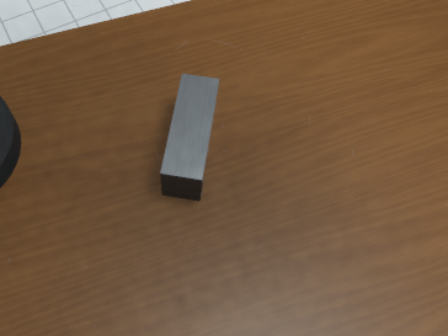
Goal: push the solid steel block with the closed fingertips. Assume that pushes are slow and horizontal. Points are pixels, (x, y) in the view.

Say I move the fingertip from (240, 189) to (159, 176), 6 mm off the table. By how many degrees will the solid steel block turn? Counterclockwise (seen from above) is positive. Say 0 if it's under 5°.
-40
